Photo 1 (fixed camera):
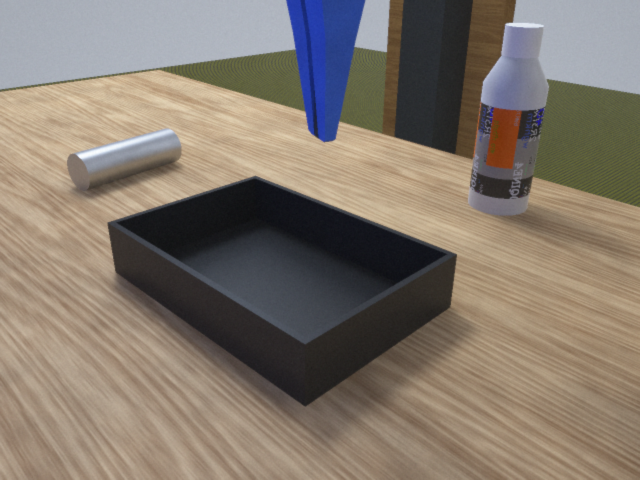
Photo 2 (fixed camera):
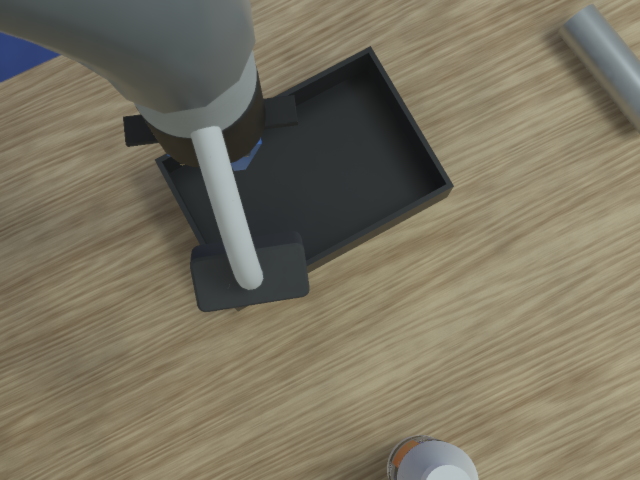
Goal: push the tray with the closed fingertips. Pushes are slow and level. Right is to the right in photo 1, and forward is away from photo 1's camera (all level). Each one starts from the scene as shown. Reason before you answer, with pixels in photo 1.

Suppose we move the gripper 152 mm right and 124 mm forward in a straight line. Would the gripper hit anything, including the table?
Path of the gripper's tip: [321, 137] to [541, 86]
Height above the table: 113 mm to 113 mm
Nothing is in the way.
Answer: No.

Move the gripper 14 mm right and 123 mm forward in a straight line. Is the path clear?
Path of the gripper's tip: [321, 137] to [342, 85]
Height above the table: 113 mm to 113 mm
Nothing is in the way.
Answer: Yes.
